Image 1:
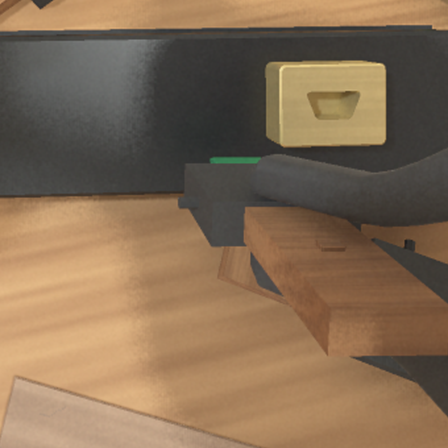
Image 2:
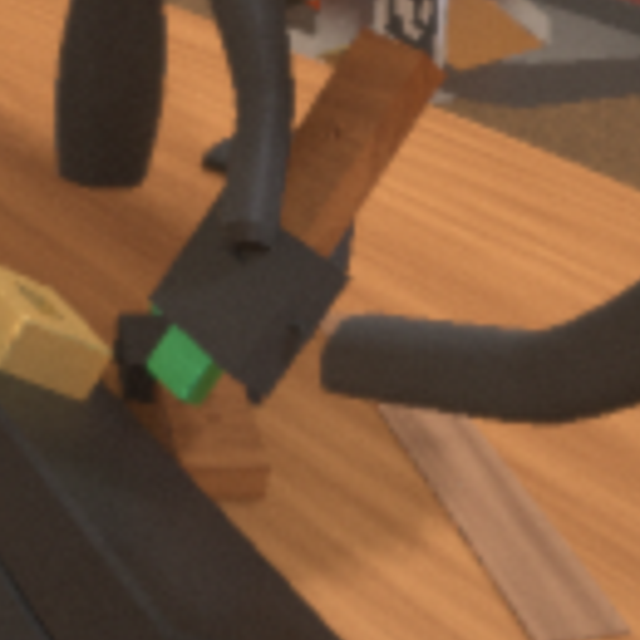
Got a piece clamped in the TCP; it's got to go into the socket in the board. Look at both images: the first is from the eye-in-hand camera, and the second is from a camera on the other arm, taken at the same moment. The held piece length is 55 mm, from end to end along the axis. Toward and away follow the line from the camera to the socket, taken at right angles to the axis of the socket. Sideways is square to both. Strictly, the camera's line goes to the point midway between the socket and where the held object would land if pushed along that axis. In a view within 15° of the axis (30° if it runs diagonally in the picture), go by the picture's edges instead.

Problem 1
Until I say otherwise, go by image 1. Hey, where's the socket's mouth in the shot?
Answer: [333, 105]
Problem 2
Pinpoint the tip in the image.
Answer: [235, 170]
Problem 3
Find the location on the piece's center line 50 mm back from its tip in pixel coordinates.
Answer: [365, 306]
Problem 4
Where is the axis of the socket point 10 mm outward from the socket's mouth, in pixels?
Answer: [359, 113]
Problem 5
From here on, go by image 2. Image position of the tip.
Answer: [175, 389]
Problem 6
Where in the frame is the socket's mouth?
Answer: [39, 302]
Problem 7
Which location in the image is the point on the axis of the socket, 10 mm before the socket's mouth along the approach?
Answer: [75, 242]
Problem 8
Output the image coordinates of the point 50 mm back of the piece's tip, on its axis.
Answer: [384, 80]
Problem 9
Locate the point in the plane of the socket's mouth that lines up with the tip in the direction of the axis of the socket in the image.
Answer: [170, 396]
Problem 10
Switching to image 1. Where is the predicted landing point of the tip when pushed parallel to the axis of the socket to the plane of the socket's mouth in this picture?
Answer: [233, 168]
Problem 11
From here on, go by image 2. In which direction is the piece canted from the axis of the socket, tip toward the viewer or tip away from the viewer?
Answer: toward
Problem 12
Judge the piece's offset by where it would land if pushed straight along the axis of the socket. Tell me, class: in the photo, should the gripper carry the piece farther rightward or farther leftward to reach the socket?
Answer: It should carry it farther leftward.
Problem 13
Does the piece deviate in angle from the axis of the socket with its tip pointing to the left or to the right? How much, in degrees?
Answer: left, 3 degrees
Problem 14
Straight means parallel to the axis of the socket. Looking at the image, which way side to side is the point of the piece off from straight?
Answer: Left
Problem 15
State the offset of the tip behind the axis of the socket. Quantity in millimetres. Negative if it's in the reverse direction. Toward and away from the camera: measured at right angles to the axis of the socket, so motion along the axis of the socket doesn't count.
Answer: -8.6
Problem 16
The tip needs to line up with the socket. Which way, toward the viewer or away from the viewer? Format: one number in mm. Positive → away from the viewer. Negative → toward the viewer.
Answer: +8.6
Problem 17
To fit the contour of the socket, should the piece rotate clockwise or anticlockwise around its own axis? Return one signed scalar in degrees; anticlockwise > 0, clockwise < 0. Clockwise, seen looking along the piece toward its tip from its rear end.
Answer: +1
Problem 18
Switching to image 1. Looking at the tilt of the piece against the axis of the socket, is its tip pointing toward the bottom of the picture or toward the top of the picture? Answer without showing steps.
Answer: up
